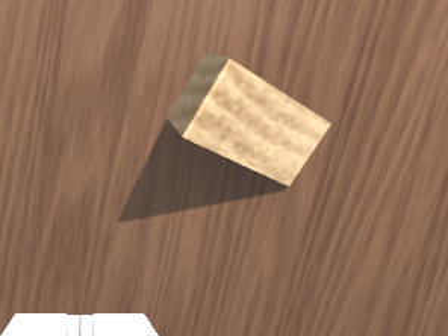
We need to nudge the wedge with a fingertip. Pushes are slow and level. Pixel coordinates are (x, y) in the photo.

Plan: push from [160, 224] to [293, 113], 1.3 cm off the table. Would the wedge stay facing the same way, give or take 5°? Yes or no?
No
